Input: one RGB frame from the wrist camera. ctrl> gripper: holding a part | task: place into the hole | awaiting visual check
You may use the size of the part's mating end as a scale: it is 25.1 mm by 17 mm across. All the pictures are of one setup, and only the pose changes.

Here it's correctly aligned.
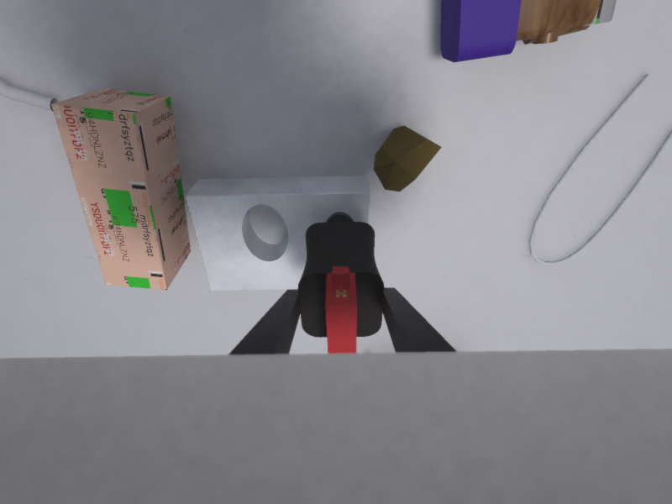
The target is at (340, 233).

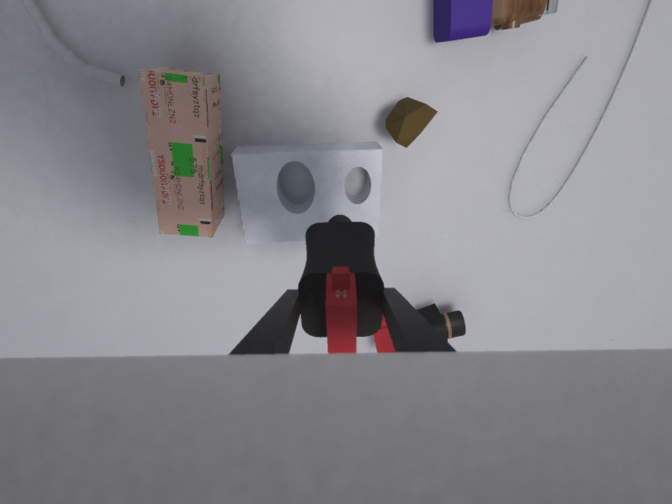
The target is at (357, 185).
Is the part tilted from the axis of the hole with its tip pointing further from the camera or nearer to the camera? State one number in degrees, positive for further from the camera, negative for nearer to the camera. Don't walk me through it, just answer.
-3
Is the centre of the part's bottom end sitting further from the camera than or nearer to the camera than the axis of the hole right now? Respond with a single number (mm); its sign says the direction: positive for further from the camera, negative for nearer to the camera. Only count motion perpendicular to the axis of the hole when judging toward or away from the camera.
4.7
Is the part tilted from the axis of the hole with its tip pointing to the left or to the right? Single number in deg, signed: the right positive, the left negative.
5
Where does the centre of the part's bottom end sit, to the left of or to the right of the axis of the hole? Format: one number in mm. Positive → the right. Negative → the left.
-18.0
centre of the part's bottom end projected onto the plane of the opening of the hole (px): (333, 199)
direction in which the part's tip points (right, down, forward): [0.00, -0.55, 0.84]
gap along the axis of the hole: 53.0 mm

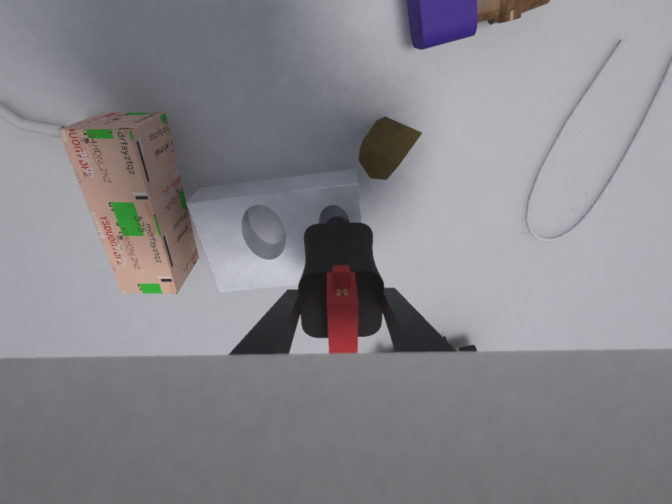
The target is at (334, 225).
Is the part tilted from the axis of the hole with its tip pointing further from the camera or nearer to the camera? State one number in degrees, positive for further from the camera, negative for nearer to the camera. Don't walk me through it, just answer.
0
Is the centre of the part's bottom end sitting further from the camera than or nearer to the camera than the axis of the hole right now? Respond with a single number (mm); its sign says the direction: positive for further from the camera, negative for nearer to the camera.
0.7
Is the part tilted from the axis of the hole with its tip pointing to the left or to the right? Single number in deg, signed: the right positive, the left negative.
-1
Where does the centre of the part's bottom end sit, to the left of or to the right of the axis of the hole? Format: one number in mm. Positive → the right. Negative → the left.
1.9
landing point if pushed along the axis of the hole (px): (337, 226)
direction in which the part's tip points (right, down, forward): [-0.02, -0.53, 0.85]
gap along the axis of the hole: 10.3 mm

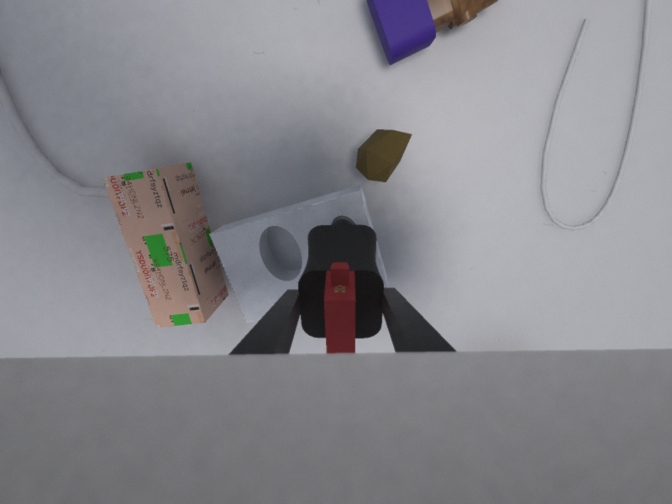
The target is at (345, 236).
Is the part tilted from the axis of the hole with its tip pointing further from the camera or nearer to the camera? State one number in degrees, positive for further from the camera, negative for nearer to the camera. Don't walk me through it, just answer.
-10
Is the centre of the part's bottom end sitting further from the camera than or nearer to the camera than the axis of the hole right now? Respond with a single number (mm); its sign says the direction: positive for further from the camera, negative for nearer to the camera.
-2.5
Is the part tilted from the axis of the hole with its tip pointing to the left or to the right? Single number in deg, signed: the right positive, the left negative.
-6
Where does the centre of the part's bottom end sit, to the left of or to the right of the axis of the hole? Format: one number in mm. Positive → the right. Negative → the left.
-1.2
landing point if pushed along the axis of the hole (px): (344, 232)
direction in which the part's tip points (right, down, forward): [0.03, -0.50, 0.87]
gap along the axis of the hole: 13.9 mm

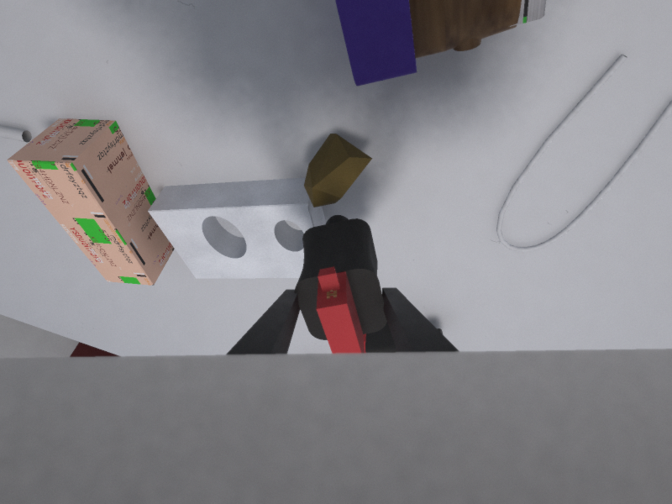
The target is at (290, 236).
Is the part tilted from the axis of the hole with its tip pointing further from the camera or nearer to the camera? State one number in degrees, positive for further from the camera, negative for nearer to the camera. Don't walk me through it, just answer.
16
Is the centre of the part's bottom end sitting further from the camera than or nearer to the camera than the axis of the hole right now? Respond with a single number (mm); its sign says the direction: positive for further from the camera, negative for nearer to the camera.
-15.0
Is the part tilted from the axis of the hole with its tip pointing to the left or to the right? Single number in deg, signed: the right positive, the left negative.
-3
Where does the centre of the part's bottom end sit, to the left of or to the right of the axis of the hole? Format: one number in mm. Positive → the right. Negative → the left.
27.3
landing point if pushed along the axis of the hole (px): (341, 229)
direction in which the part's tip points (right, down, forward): [0.00, -0.55, 0.84]
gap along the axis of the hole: 3.7 mm

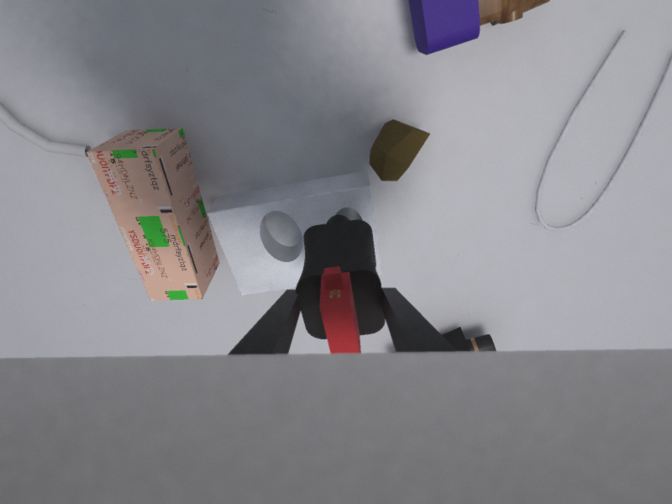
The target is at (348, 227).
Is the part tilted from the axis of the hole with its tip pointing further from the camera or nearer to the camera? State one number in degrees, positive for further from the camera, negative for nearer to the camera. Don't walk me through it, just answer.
0
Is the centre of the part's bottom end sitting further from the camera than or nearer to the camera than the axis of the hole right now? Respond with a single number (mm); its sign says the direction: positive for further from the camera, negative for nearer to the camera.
-5.2
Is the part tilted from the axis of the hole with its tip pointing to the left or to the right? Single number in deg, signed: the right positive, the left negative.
0
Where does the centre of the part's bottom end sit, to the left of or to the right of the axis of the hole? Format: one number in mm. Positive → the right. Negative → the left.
-4.9
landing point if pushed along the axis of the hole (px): (340, 219)
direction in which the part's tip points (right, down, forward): [0.00, -0.55, 0.84]
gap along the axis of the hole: 16.7 mm

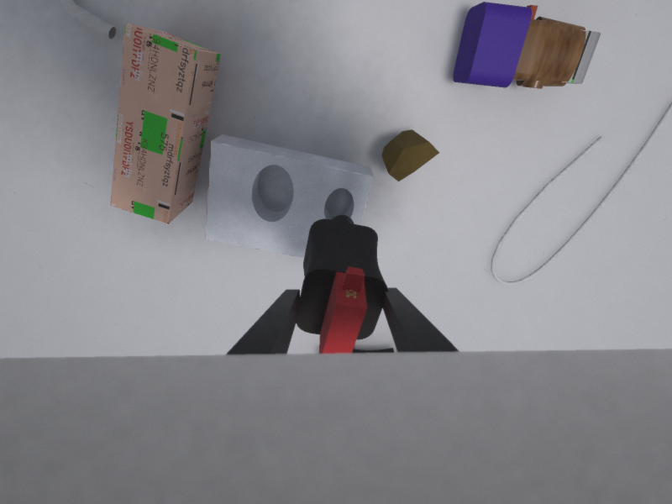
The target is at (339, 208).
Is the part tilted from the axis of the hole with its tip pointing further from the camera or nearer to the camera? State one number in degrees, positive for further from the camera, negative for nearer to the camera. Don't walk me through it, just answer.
-6
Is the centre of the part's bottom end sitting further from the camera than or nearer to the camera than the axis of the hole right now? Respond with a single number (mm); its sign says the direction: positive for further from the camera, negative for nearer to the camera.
4.0
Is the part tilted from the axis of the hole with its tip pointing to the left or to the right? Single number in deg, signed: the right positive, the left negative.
0
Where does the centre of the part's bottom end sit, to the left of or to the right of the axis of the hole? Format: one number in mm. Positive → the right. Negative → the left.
0.1
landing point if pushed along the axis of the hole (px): (339, 214)
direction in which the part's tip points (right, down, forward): [0.00, -0.55, 0.84]
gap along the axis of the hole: 30.0 mm

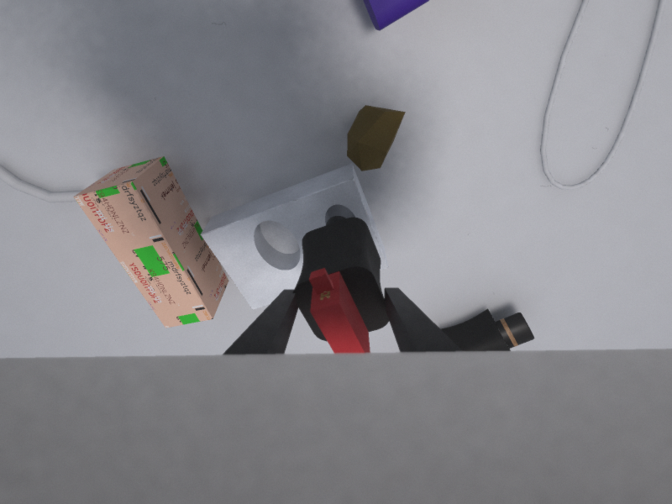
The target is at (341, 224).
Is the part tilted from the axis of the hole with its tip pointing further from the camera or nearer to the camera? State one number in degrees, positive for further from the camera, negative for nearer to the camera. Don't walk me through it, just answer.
0
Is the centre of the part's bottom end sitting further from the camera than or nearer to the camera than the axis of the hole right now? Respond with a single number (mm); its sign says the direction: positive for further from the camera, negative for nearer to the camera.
0.0
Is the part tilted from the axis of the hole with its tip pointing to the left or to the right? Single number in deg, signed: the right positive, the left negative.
0
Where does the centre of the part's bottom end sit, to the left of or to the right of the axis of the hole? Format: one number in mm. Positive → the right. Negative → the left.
0.0
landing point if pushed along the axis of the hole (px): (341, 224)
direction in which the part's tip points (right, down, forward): [0.01, -0.54, 0.84]
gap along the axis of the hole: 11.4 mm
